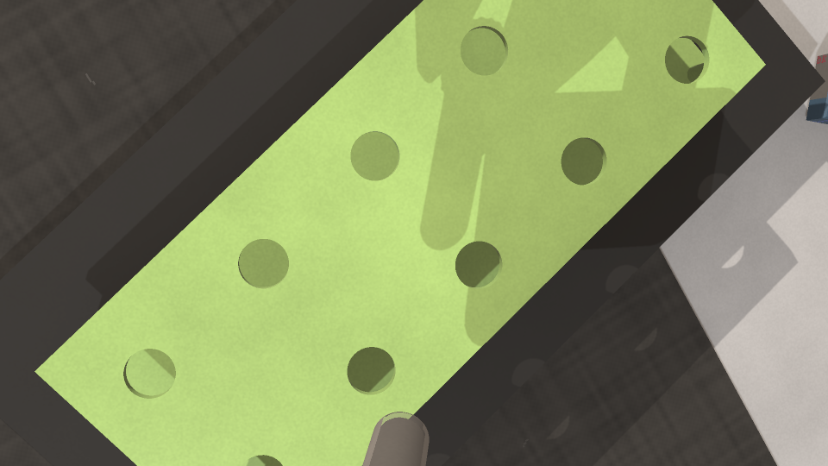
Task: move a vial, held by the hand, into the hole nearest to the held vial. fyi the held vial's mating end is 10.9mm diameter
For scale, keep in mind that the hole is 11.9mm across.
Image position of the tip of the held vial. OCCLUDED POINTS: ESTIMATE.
(401,436)
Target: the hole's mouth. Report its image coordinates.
(371,370)
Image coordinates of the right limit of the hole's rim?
(395,370)
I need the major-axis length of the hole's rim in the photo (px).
49 px
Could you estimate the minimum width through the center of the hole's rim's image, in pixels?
47 px
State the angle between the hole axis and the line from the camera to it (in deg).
14.3°
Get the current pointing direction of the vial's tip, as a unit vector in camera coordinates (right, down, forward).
[0.08, -0.16, 0.98]
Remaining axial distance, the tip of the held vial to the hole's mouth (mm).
Can't tell exactly when looking along the axis: roughly 27 to 48 mm. A side view would help.
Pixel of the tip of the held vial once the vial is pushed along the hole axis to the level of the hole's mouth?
(379,381)
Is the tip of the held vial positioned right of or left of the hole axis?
right
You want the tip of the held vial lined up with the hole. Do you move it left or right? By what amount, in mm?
left, 1.9 mm
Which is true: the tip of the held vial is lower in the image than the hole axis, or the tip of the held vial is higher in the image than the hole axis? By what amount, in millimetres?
lower, 2.6 mm
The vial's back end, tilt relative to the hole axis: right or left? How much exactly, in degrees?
left, 12.4°
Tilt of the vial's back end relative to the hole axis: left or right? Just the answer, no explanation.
left
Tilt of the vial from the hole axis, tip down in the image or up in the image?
up
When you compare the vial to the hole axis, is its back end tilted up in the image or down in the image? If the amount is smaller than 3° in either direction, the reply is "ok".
down
